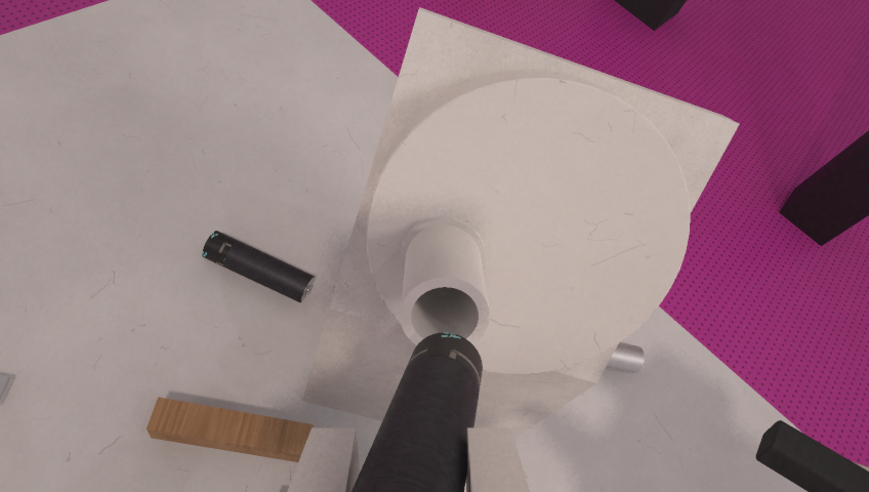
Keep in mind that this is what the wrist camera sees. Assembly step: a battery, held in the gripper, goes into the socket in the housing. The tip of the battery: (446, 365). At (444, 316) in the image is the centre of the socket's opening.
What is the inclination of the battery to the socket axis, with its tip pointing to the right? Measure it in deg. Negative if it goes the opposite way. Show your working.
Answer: Tip at (446, 365)
30 mm back along its center line: (428, 428)
If it were straight, that would be at (449, 453)
The difference has a component of 20.0 px to the left
At about 4.86 px/mm, that's 20.0 / 4.86 = 4.1 mm
Its rear end leans asin(4.1 / 30) = 8° that way, so its tip points to the right
Final answer: +8
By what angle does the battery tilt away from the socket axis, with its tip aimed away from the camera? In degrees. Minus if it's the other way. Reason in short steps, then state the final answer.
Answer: Tip at (446, 365)
30 mm back along its center line: (428, 428)
If it were straight, that would be at (449, 453)
The difference has a component of 22.3 px nearer to the camera
At about 3.75 px/mm, that's 22.3 / 3.75 = 5.9 mm
Its rear end leans asin(5.9 / 30) = 11° that way, so its tip points further from the camera
Final answer: +11
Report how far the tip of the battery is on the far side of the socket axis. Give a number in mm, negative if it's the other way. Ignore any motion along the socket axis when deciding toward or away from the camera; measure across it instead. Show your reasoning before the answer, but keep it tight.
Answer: Tip at (446, 365), socket at (444, 316)
Gap along the axis ≈ 23.3 mm
Pushed straight in, it lands at (445, 316)
Its miss has a component of 0.1 px further from the camera
Scale that way ≈ 2.98 px/mm
Offset = 0.1 / 2.98 = 0.0 mm
Final answer: 0.0
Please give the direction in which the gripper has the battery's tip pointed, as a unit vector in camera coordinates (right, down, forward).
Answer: [0.14, -0.23, 0.96]
